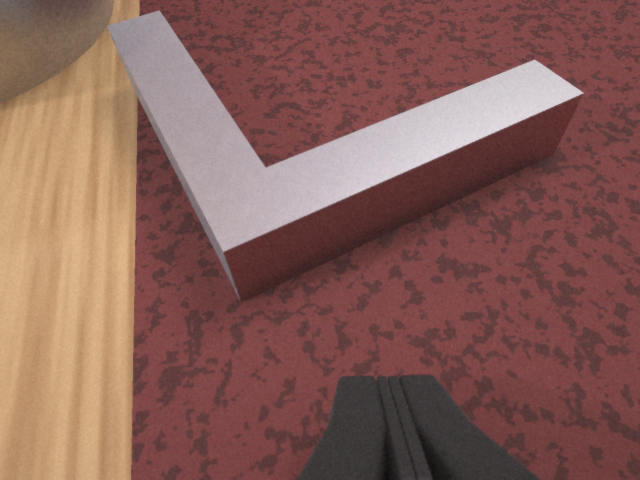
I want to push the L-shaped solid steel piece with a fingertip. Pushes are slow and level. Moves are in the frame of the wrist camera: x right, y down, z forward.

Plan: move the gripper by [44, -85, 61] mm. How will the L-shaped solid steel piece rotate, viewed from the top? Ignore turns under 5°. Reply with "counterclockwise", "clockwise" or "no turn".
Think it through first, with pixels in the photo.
The push goes from [387, 411] to [495, 86].
In the photo, it goes mostly up.
The center of mass is at [293, 145].
The push's line passes right of the center of mass.
Pushing up, right of the center of mass, turns it counterclockwise.
Answer: counterclockwise
